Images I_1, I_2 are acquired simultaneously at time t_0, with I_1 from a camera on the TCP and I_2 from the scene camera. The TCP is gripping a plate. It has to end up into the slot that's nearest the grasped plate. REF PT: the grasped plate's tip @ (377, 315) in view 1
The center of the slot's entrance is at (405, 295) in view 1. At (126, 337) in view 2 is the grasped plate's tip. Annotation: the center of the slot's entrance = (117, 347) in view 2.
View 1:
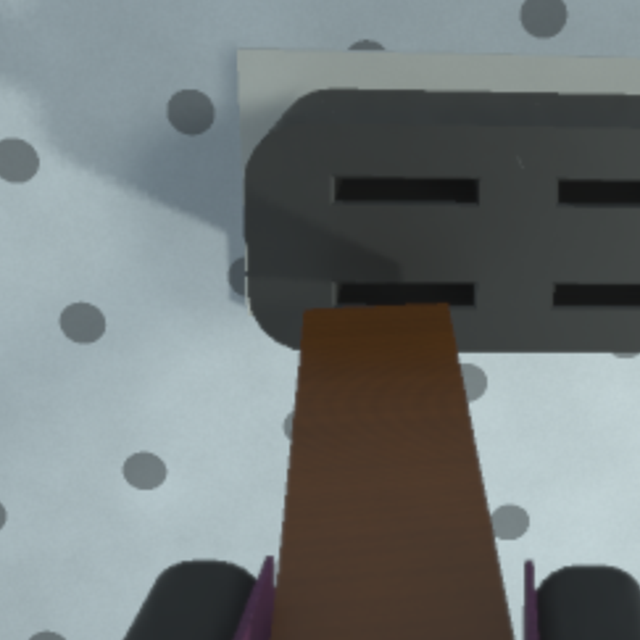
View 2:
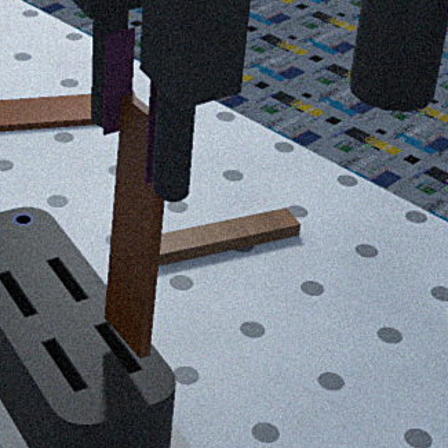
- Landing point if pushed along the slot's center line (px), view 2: (125, 355)
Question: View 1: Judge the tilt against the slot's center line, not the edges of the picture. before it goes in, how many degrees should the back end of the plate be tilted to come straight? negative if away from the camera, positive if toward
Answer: +4°
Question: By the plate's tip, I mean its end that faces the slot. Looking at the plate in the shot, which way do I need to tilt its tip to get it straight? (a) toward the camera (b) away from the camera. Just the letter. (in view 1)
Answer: b
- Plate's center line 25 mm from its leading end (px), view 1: (380, 396)
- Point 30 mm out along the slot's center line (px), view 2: (121, 275)
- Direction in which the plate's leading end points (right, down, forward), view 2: [-0.08, 0.92, 0.37]
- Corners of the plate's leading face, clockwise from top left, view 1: (304, 308), (448, 302), (447, 322), (304, 328)
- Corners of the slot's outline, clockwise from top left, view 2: (95, 326), (106, 322), (140, 368), (129, 372)
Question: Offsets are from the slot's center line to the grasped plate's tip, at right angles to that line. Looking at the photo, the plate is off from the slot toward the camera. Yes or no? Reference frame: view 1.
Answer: No
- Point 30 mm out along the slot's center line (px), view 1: (395, 372)
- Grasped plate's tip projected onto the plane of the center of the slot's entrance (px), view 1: (380, 298)
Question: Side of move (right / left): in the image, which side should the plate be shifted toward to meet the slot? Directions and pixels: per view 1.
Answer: Right
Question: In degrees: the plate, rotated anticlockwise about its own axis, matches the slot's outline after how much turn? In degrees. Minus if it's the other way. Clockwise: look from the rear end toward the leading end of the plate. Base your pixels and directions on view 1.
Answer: 0
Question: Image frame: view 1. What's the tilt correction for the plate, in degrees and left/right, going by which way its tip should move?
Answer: 6° right
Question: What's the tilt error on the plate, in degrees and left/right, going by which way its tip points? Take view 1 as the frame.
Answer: 6° left
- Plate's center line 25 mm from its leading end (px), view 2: (132, 271)
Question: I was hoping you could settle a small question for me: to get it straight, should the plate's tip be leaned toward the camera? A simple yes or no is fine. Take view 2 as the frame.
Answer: No
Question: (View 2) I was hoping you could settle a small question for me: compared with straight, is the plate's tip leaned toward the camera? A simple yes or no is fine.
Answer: Yes
